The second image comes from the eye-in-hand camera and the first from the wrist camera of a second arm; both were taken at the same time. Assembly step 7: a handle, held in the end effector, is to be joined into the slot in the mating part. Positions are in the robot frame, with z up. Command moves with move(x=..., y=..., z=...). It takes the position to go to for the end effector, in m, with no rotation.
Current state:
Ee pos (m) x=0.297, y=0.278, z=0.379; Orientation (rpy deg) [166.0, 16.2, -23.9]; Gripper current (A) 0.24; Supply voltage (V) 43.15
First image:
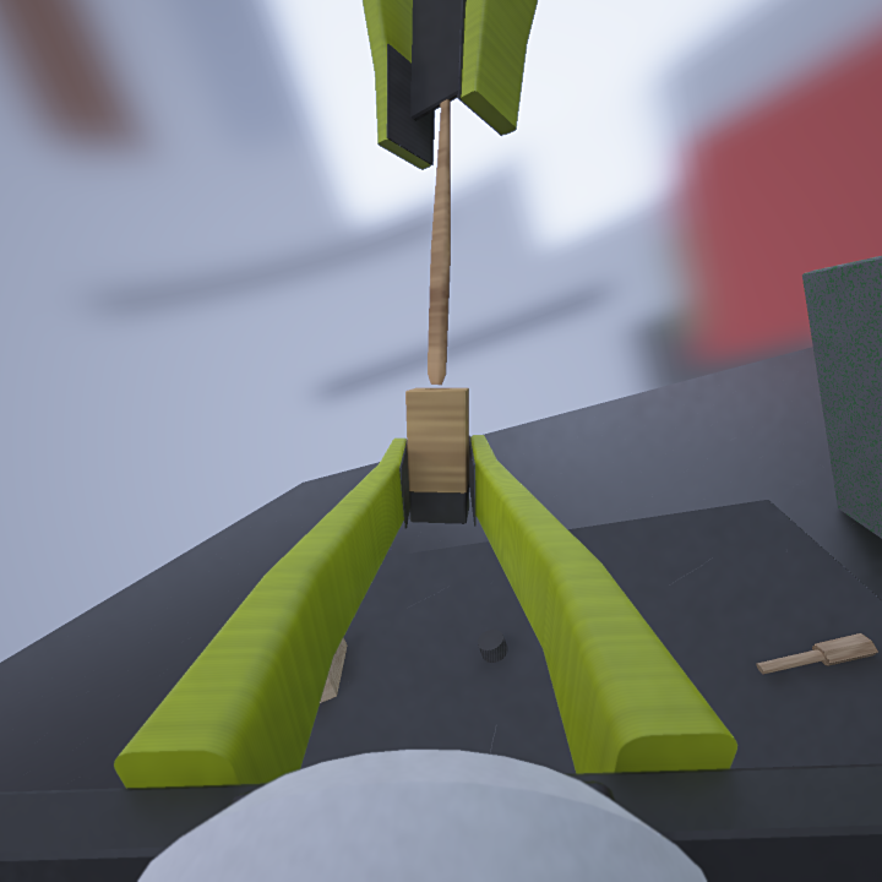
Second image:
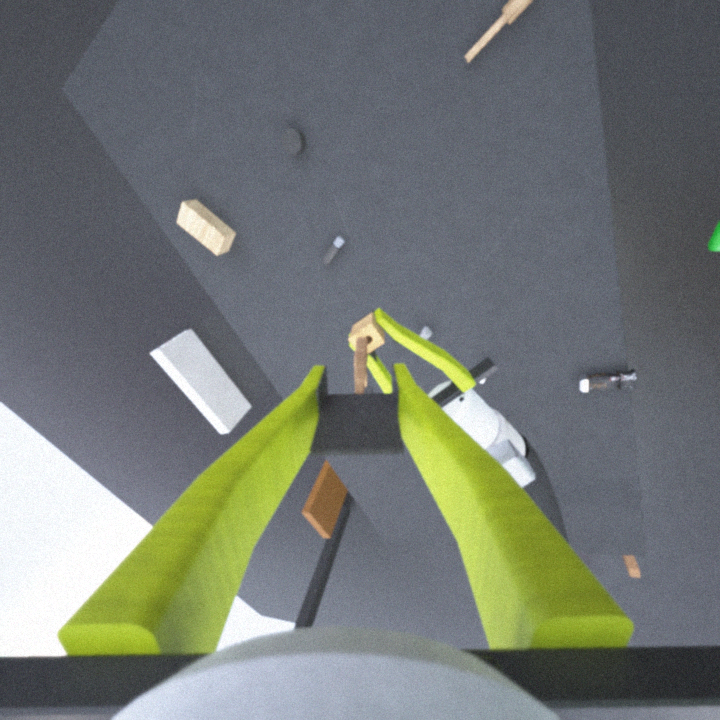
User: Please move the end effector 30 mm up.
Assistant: move(x=0.297, y=0.278, z=0.409)
